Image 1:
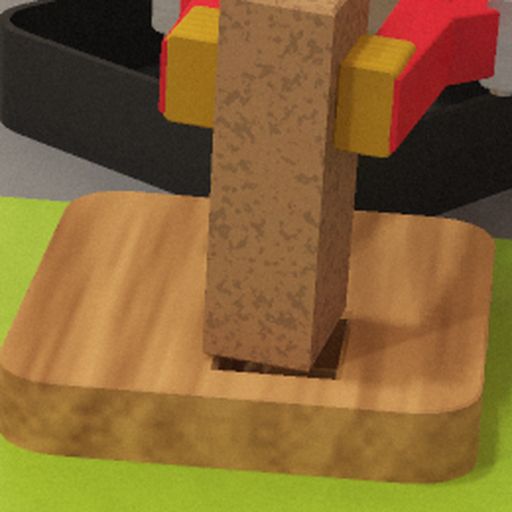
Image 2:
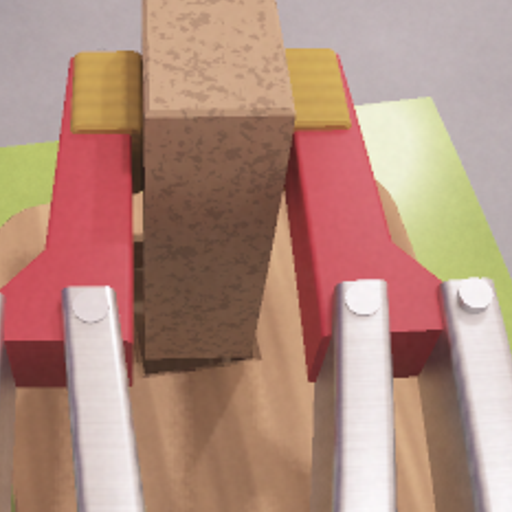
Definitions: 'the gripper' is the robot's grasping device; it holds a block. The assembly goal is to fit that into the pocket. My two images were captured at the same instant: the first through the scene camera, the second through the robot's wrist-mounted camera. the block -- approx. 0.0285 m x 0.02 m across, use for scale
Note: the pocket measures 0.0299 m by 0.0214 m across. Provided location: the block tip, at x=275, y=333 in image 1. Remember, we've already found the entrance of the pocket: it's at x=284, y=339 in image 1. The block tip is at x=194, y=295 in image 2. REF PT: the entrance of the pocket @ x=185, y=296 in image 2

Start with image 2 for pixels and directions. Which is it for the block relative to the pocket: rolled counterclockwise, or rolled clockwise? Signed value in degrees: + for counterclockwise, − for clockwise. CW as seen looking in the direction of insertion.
-9.0
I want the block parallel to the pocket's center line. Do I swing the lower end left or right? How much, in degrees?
2.2 degrees left
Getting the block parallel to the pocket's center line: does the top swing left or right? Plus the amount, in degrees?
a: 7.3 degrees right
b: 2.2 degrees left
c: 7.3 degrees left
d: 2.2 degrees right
d
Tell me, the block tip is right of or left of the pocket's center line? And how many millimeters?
1.8 mm right
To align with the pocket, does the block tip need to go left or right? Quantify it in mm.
1.8 mm left
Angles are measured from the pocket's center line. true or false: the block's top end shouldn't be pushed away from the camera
true
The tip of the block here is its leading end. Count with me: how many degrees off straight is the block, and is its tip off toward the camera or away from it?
1.8 degrees, toward the camera.
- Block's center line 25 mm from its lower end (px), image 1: x=283, y=209
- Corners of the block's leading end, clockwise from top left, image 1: x=246, y=296, x=341, y=312, x=305, y=372, x=207, y=354
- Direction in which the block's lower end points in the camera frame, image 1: [-0.12, 0.86, 0.50]
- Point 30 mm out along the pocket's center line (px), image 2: x=197, y=211
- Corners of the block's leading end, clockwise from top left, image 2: x=147, y=240, x=236, y=238, x=246, y=355, x=148, y=357
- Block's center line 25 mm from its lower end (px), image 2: x=200, y=221
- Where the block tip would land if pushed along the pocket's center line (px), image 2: x=194, y=298
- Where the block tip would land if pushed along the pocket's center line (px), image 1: x=275, y=338
